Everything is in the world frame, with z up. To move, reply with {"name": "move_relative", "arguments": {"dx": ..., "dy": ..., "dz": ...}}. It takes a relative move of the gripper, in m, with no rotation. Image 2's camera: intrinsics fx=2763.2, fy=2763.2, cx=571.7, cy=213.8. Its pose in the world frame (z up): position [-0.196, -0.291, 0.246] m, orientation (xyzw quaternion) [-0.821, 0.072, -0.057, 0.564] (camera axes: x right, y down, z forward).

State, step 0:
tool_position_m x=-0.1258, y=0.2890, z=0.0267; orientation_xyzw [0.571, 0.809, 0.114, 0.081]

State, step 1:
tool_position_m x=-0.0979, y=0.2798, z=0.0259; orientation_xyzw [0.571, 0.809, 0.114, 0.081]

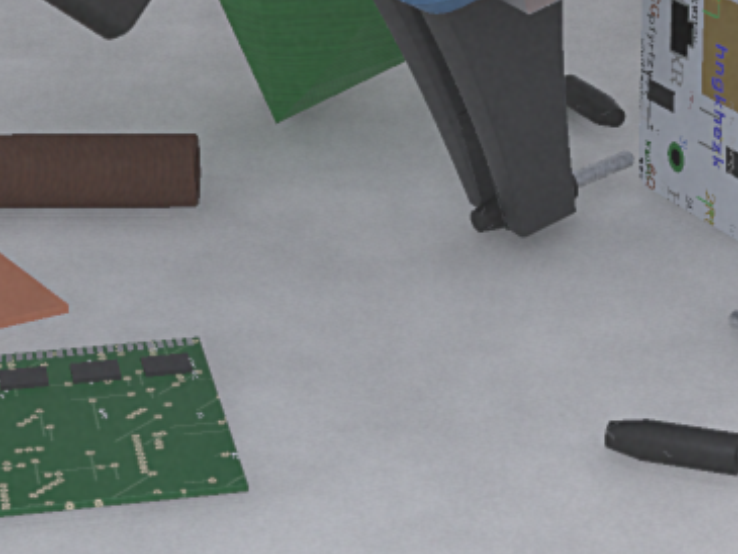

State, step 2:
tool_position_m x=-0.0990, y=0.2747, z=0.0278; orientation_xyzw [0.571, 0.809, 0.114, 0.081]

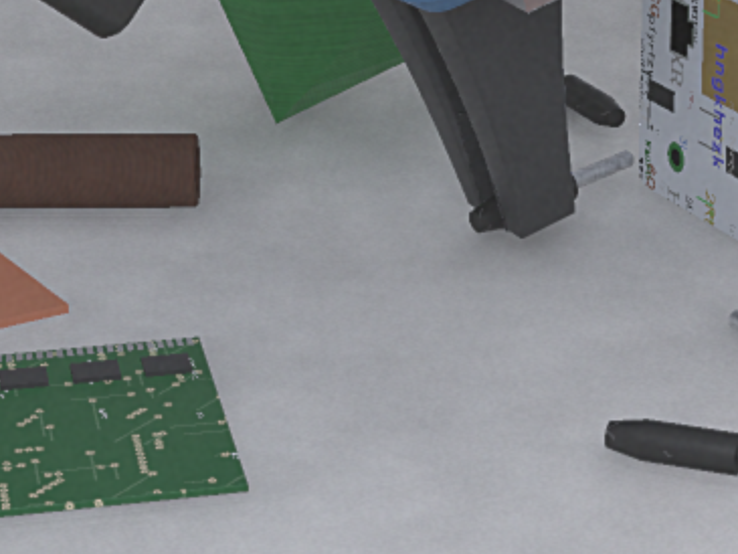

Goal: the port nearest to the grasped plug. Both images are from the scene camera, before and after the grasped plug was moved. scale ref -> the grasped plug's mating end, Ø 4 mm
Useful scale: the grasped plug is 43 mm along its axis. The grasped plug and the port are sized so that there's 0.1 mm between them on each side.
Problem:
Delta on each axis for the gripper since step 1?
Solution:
x=-0.0011, y=-0.0051, z=0.0019

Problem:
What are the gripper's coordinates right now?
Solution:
x=-0.0990, y=0.2747, z=0.0278

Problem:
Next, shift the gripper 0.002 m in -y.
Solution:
{"name": "move_relative", "arguments": {"dx": 0.0000, "dy": -0.0020, "dz": 0.0000}}
